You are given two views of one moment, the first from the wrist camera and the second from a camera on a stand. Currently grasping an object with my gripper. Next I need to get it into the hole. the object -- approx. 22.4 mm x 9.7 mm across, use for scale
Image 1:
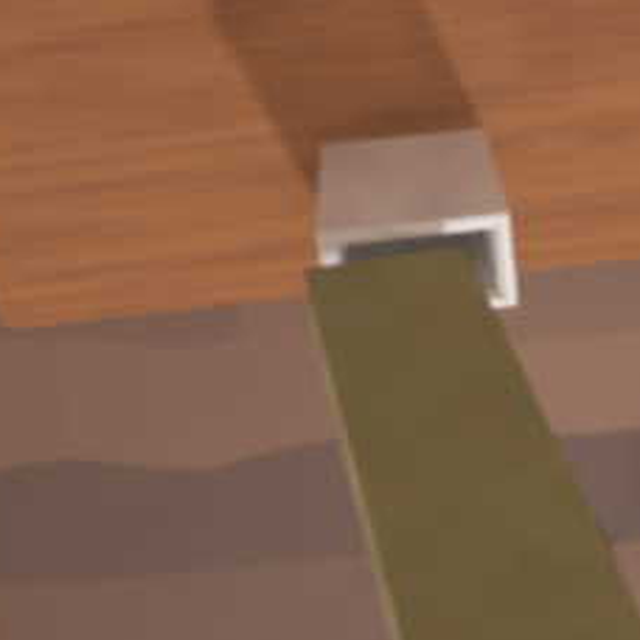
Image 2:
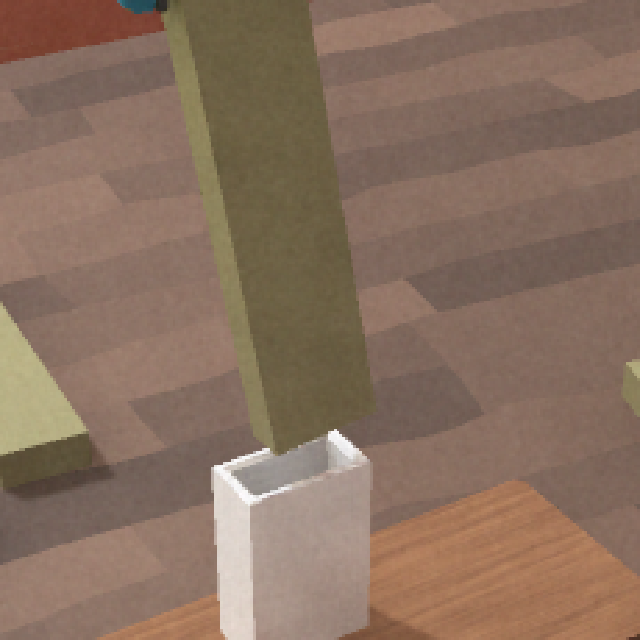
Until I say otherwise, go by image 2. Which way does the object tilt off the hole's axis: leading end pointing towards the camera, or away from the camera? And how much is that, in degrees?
Towards, 1 degree
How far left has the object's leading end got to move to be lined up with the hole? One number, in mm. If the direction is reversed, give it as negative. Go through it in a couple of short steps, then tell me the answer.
Leading end at x=315, y=423, hole at x=291, y=463
Gap along the axis ≈ 8.5 mm
Pushed straight in, it lands at x=315, y=458
Its miss has a component of 23.7 px right
Scale that way ≈ 5.07 px/mm
Offset = 23.7 / 5.07 = 4.7 mm
Answer: 4.7
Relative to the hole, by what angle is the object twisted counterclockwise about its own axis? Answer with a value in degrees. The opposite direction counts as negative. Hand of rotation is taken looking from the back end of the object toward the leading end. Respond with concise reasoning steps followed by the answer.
Across its leading end, its midline runs from x=265, y=445 to x=364, y=401
Matched to the hole, that would run from x=266, y=446 to x=363, y=400
So it's rolled about 2° clockwise
Answer: -2
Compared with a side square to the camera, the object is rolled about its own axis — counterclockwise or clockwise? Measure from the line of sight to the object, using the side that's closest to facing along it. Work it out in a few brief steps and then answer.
Across its leading end, its midline runs from x=265, y=445 to x=364, y=401
Square to the camera, that would run from x=258, y=434 to x=371, y=412
So it's rolled about 23° counterclockwise
Answer: Counterclockwise
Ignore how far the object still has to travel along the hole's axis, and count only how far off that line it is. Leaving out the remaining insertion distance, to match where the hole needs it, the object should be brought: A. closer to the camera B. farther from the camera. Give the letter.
A
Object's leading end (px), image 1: x=387, y=288
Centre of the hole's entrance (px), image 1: x=419, y=270
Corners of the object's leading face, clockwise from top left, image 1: x=302, y=268, x=463, y=247, x=467, y=307, x=311, y=329
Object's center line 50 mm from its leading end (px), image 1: x=458, y=484
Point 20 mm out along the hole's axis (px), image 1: x=426, y=325
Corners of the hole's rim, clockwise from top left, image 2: x=229, y=468, x=327, y=433, x=353, y=457, x=254, y=493
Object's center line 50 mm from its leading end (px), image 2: x=270, y=191
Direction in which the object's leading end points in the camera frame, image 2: [0.17, 0.77, 0.61]
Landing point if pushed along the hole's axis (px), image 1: x=385, y=266
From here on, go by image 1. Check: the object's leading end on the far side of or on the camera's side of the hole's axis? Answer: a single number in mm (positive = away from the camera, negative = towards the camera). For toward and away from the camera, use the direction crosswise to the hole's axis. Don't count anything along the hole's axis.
-1.0
